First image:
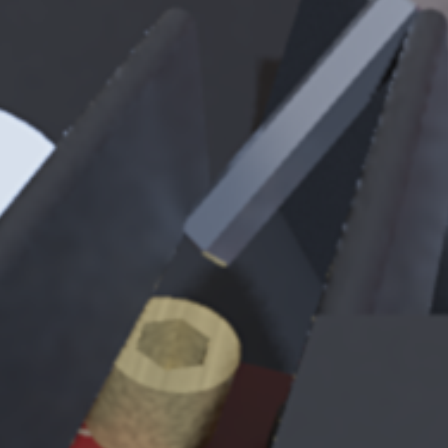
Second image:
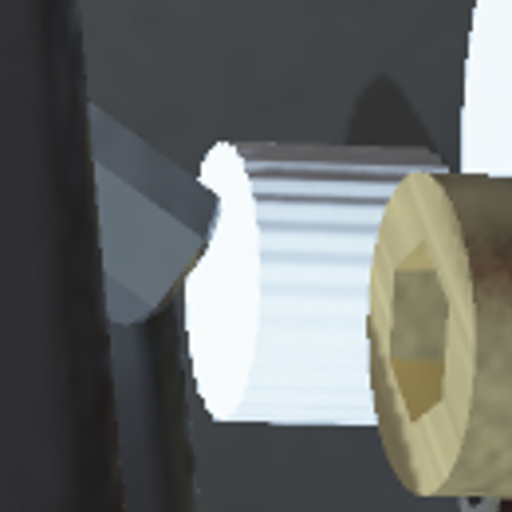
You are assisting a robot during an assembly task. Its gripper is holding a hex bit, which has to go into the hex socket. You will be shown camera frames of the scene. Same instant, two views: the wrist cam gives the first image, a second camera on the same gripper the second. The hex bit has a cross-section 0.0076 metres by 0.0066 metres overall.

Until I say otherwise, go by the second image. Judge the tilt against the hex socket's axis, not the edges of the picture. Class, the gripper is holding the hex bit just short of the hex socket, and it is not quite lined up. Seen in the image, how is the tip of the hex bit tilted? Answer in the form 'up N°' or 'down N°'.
down 34°
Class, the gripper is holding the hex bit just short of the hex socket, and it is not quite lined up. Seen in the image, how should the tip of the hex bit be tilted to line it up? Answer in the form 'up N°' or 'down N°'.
up 34°
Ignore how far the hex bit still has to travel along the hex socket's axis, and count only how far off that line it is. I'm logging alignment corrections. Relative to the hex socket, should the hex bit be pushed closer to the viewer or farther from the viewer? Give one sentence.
It should be pushed closer to the viewer.
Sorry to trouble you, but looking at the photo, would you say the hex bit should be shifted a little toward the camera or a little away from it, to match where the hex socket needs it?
toward
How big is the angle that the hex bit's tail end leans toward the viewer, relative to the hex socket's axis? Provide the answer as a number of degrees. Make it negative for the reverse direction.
-1
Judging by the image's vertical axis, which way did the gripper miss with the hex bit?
Up
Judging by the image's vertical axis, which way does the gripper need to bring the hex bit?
Down
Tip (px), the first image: [201, 245]
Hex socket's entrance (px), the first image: [173, 343]
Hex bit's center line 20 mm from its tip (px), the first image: [325, 102]
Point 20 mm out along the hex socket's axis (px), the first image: [220, 193]
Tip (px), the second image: [179, 268]
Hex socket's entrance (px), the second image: [418, 332]
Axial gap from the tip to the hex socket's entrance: 10.1 mm
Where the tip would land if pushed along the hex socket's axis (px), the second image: [394, 275]
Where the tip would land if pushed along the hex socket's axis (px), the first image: [178, 318]
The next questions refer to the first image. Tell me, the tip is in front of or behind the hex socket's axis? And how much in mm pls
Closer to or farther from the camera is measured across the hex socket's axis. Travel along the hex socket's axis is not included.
4.1 mm behind
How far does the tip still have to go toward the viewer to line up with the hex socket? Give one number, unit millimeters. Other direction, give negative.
4.1
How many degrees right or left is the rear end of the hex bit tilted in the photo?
24° right.
